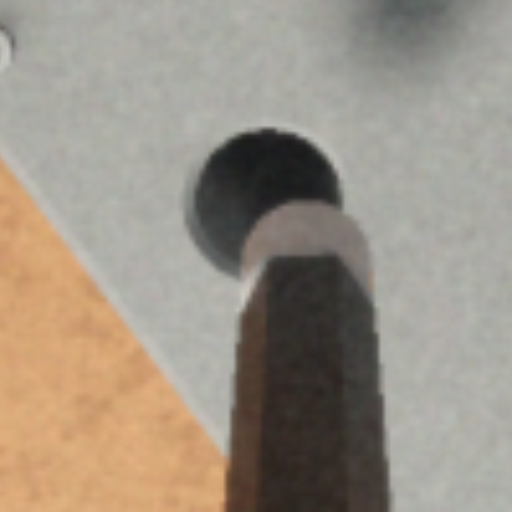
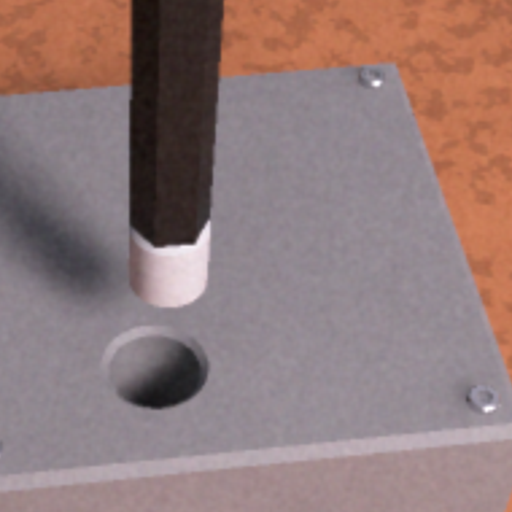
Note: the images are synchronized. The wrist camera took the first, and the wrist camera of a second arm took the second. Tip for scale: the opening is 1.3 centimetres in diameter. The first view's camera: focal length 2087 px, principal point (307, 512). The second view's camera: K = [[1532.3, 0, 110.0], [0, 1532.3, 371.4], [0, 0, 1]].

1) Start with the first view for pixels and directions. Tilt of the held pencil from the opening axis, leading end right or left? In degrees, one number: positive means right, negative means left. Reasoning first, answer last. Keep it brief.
Leading end at (307, 258)
30 mm back along its center line: (307, 408)
If it were straight, that would be at (307, 408)
The difference has a component of 0.0 px right
At about 14.61 px/mm, that's 0.0 / 14.61 = 0.0 mm
Its rear end leans asin(0.0 / 30) = 0° that way
Final answer: 0
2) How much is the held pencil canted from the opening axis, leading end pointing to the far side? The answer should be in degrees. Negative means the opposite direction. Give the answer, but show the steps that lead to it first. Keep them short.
If it were straight, the held pencil would be seen about 20° from end-on
It's seen about 20° from end-on
Its rear end leans 20 - 20 = 0°
Final answer: 0
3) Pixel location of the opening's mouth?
(268, 204)
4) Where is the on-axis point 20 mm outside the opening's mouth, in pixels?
(264, 285)
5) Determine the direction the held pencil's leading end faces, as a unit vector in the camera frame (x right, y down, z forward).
[0.00, -0.45, 0.89]
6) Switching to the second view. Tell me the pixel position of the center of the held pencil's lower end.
(167, 282)
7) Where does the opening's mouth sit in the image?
(154, 366)
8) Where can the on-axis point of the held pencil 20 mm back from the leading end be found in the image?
(171, 174)
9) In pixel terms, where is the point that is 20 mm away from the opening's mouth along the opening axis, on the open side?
(157, 269)
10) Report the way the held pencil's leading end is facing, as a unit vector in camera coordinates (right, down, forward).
[0.01, 0.62, 0.78]
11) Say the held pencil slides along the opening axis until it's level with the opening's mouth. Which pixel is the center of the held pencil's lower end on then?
(165, 349)
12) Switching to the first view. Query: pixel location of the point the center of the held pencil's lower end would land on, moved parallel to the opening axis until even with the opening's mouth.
(307, 204)
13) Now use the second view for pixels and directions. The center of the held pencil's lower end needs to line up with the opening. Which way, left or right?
Left
